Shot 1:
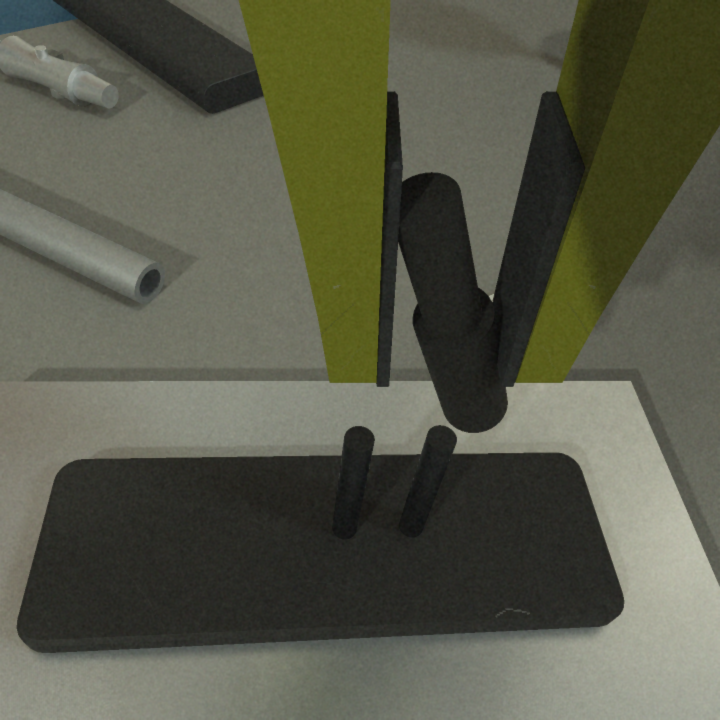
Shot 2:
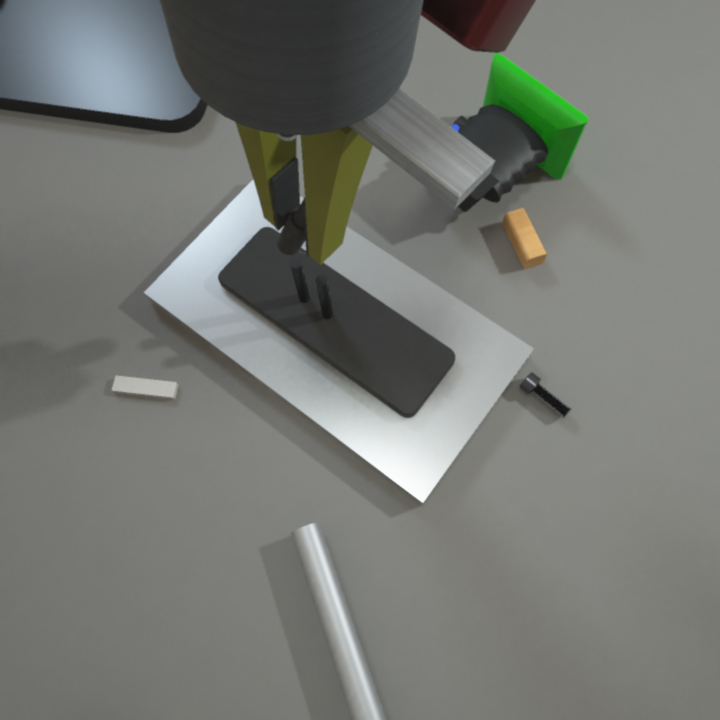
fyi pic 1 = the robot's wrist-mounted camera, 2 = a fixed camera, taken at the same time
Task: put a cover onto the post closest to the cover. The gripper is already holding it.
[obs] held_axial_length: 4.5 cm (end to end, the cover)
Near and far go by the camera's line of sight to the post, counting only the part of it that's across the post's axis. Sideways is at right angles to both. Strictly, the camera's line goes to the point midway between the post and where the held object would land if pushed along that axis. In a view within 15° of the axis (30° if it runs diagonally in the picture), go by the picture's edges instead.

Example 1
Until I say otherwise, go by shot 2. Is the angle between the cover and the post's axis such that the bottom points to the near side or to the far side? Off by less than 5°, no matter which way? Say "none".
far side

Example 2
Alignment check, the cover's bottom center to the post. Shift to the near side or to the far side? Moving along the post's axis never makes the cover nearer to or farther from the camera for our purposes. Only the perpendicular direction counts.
near side

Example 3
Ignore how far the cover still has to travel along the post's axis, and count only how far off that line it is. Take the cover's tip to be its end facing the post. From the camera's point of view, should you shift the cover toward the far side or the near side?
The near side

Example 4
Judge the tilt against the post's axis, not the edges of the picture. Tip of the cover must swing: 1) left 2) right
2
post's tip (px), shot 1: (442, 437)
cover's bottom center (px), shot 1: (474, 404)
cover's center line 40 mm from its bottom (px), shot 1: (431, 232)
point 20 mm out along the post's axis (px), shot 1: (468, 362)
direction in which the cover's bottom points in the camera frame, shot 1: [0.26, 0.50, 0.83]
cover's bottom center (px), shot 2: (288, 243)
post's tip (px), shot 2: (295, 262)
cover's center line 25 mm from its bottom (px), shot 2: (303, 218)
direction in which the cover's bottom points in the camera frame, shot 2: [-0.33, 0.21, 0.92]
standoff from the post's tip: 11.0 mm
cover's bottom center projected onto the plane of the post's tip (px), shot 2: (291, 257)
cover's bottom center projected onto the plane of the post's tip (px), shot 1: (459, 442)

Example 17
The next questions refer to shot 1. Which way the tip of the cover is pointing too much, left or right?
It points too much to the right.

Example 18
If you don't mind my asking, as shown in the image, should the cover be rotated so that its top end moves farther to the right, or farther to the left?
Its top end should move 15.4° farther to the right.

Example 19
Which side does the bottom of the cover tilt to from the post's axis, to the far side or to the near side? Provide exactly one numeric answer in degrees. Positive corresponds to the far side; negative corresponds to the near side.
16.0

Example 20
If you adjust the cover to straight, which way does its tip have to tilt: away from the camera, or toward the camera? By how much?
Toward the camera, 16.0 degrees
